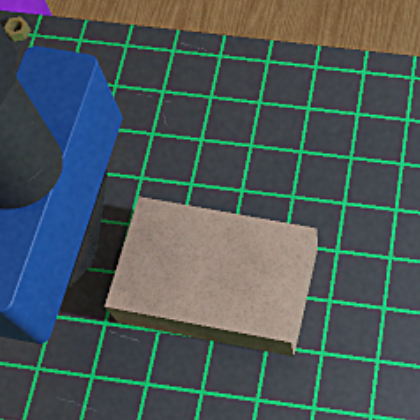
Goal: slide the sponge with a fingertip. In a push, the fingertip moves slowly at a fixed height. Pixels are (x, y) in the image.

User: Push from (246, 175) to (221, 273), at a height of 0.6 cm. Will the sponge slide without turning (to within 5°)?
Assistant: Yes.
